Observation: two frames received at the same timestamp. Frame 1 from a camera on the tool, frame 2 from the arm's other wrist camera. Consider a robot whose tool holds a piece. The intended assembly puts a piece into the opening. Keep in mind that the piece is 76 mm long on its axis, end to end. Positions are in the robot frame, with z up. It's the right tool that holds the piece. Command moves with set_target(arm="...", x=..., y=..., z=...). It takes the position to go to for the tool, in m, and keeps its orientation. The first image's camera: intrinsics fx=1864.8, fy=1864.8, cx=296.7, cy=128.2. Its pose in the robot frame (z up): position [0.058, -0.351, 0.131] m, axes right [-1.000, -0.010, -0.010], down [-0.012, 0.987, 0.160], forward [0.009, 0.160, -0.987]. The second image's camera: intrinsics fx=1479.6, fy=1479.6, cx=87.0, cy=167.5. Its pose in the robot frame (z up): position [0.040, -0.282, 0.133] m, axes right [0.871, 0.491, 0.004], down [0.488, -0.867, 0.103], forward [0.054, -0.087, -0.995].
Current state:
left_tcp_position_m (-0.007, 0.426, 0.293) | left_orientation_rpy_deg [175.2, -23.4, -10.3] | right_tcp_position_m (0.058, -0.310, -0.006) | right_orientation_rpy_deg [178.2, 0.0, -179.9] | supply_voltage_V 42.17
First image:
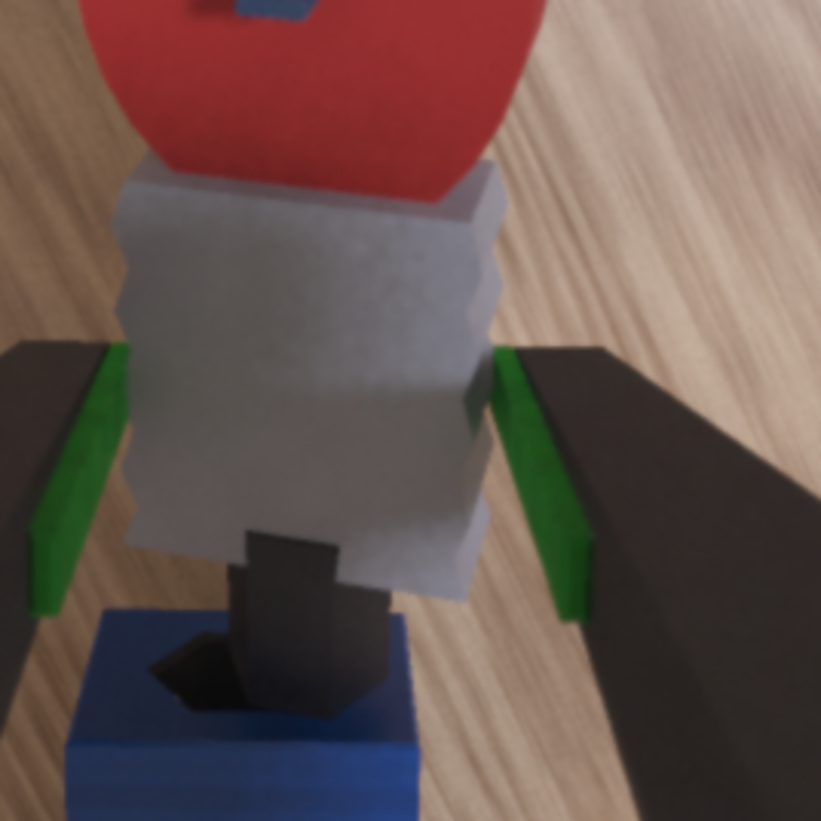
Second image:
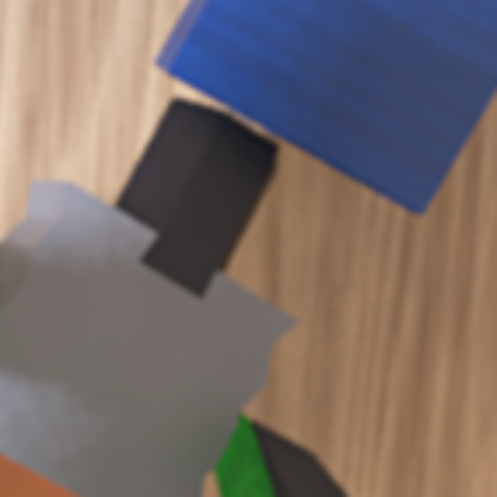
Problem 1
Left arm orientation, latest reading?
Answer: [175.2, -23.4, -10.3]
